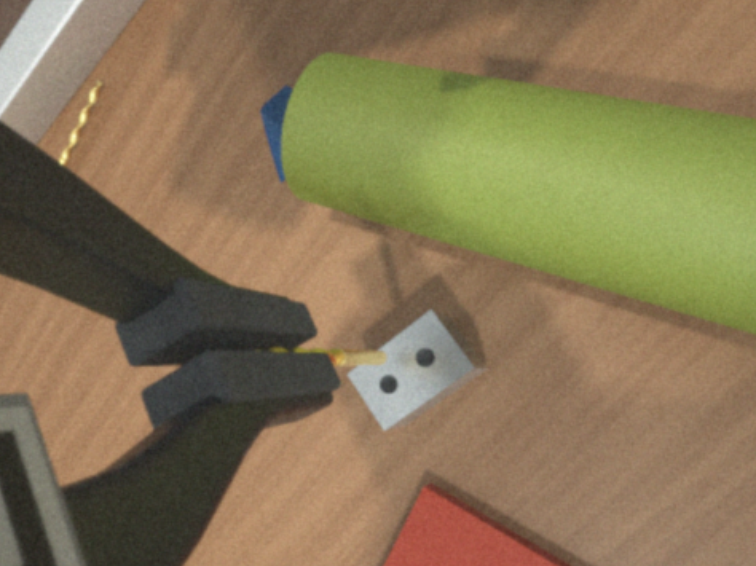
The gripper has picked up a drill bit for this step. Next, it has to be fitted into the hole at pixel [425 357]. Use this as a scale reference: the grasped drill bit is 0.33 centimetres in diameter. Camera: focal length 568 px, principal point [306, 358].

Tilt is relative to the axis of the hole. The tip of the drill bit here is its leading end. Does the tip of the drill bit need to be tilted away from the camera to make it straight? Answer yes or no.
no
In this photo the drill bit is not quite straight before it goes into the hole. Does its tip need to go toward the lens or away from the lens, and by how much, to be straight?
Toward the lens, 2°
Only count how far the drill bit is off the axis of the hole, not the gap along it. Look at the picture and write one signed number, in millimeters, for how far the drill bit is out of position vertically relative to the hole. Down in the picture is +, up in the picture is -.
+0.9 mm
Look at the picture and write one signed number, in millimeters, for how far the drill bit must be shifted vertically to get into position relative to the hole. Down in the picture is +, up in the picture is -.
-0.9 mm
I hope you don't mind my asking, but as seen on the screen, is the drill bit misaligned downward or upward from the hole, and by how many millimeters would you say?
Downward, 0.9 mm
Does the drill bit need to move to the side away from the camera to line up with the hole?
No
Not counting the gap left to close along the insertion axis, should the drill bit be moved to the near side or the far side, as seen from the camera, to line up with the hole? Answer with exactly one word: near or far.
near
